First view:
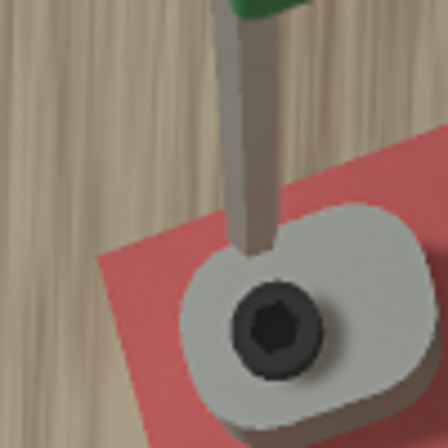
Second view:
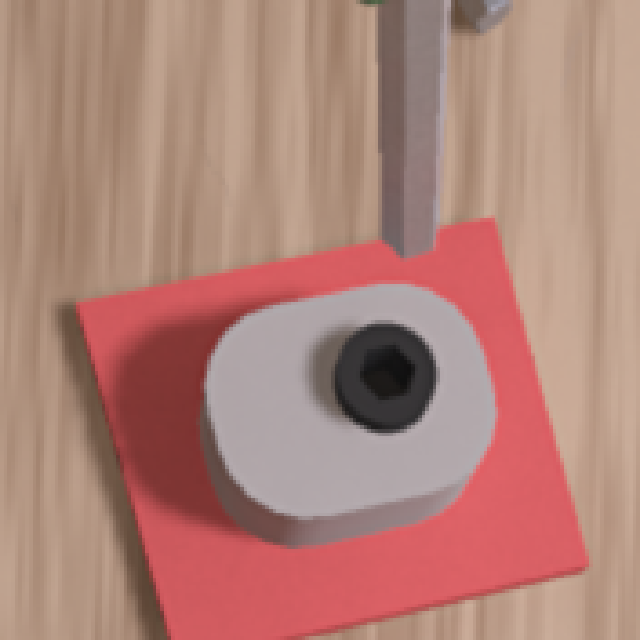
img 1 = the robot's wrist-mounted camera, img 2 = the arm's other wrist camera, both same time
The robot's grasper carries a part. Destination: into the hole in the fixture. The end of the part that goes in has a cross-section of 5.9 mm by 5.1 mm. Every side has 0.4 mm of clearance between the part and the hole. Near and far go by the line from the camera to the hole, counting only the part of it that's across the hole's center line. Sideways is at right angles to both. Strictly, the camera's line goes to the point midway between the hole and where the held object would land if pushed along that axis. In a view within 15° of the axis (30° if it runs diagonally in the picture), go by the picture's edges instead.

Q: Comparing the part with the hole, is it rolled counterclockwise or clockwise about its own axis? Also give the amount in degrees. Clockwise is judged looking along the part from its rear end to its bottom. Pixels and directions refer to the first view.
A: 2° counterclockwise
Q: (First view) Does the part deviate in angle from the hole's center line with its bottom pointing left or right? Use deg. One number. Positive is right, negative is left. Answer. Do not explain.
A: -10
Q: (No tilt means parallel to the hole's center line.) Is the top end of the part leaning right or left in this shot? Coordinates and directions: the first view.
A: Right.
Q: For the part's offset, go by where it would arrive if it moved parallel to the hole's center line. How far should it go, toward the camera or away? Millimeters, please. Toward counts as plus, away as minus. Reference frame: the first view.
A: -1.9 mm
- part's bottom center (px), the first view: (253, 232)
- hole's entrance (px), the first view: (274, 327)
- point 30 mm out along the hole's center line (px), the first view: (226, 235)
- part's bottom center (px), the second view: (410, 231)
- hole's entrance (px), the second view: (387, 372)
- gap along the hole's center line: 31.5 mm
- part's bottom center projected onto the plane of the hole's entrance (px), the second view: (359, 366)
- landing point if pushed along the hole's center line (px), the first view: (300, 329)
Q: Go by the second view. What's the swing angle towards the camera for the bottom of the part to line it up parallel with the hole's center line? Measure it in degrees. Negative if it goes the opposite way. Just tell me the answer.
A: 6
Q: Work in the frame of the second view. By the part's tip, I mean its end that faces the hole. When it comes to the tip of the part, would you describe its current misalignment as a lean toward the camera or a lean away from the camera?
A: Away
